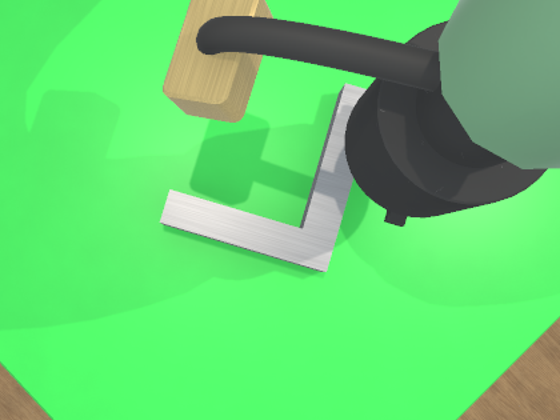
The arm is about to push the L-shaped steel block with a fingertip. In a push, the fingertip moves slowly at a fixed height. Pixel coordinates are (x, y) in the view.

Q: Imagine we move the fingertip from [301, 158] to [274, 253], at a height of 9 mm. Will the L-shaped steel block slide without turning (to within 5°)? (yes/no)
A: yes
